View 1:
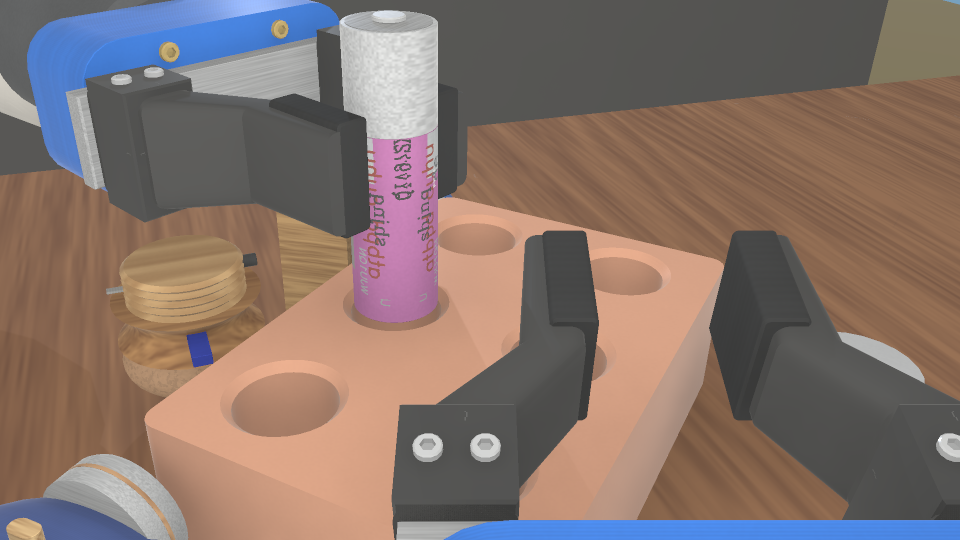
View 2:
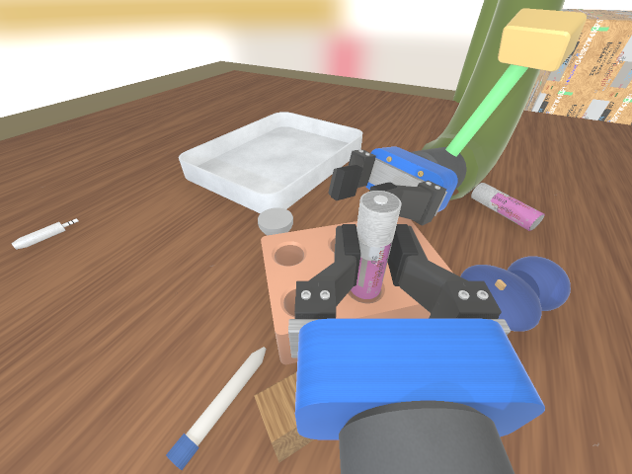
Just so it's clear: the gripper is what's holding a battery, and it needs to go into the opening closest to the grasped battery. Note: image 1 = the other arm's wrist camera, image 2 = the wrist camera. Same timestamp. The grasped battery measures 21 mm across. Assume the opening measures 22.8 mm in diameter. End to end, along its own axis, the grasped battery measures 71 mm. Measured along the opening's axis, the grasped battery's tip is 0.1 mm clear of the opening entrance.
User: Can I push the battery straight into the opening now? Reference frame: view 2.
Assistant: Yes. It's lined up and straight, so push it straight in.
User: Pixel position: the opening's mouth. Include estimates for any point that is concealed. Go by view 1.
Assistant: (396, 302)
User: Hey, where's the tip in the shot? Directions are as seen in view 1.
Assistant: (396, 301)
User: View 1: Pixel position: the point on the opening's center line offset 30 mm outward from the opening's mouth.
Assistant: (393, 193)
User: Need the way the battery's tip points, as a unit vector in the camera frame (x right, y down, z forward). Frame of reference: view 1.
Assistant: [-0.02, 0.88, 0.48]
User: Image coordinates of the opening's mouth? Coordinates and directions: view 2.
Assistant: (365, 286)
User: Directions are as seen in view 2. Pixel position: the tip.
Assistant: (365, 286)
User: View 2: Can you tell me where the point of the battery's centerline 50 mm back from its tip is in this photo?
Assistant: (375, 230)
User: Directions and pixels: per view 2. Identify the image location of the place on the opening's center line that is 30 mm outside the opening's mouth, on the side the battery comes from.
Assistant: (370, 255)
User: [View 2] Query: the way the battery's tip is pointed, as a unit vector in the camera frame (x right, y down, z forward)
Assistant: [0.00, 0.75, 0.67]
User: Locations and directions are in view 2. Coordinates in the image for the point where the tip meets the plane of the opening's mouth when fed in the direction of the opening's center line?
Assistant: (365, 286)
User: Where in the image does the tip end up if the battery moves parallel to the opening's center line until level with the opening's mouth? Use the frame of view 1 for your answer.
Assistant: (396, 302)
